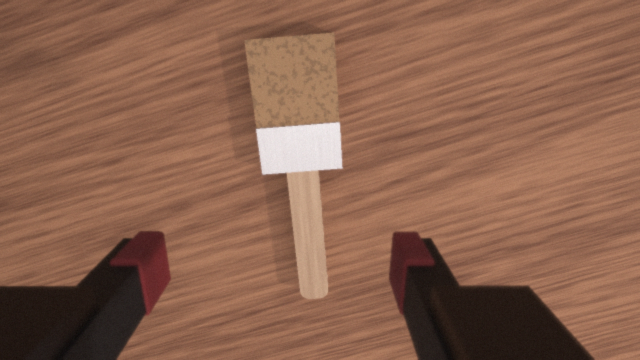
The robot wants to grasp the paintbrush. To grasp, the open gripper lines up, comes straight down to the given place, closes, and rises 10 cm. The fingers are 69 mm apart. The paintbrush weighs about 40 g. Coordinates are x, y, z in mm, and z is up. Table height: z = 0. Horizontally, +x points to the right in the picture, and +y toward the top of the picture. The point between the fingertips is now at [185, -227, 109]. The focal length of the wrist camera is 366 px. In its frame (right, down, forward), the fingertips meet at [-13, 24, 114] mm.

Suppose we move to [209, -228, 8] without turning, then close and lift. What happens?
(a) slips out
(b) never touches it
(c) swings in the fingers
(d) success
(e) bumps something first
e

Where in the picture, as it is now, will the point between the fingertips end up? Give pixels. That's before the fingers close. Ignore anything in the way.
[337, 162]

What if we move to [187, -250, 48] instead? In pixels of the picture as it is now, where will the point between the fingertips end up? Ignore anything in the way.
[295, 229]

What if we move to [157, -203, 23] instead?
[236, 124]

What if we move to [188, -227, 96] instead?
[290, 235]

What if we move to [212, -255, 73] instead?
[350, 267]
